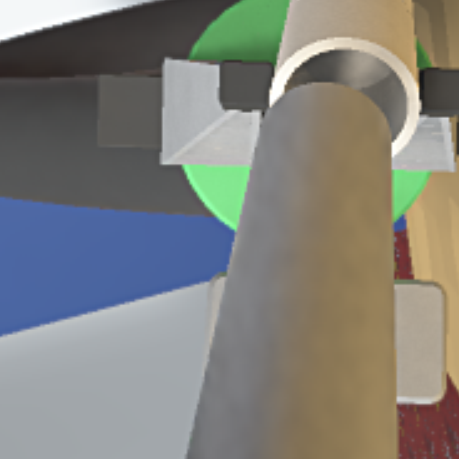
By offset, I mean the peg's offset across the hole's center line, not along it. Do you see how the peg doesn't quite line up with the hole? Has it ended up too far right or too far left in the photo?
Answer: It's ended up too far left.
